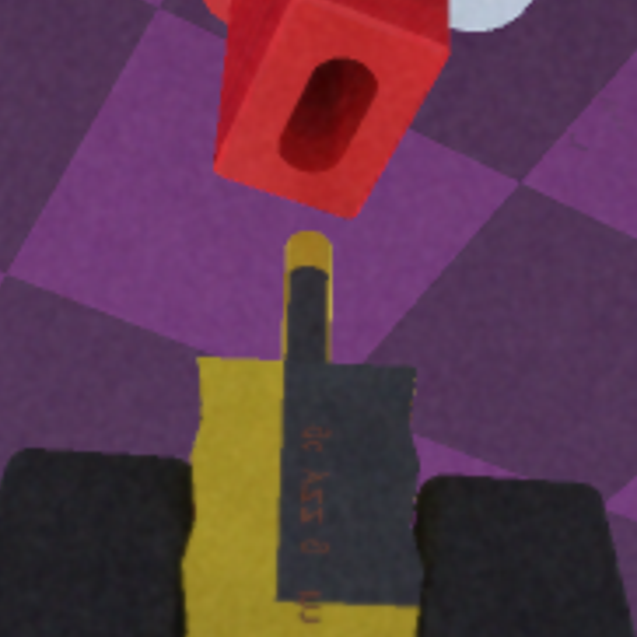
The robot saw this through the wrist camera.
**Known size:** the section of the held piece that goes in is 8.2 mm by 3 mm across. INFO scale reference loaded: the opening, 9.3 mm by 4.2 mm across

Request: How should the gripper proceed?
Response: Tilt the held piece's rear end 3° further from the camera, pivoting on its leading end. Turn it 20° clockwise, as seen from its rear end. Move the held piece 0.7 mm to the right and 10.9 mm nearer to the camera. Then guide it straight in.

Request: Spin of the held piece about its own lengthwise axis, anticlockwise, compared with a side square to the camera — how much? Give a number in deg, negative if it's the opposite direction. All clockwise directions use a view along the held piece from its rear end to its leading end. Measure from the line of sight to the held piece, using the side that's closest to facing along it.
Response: -1

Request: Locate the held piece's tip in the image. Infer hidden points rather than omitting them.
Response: (307, 275)

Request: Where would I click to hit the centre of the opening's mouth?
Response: (326, 117)

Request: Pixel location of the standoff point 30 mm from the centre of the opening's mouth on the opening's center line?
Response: (306, 514)

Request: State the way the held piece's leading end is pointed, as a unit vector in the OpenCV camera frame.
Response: [-0.02, -0.80, 0.59]

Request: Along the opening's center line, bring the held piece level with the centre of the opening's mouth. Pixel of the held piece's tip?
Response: (309, 246)

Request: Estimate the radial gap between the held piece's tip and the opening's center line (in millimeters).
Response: 10.9 mm
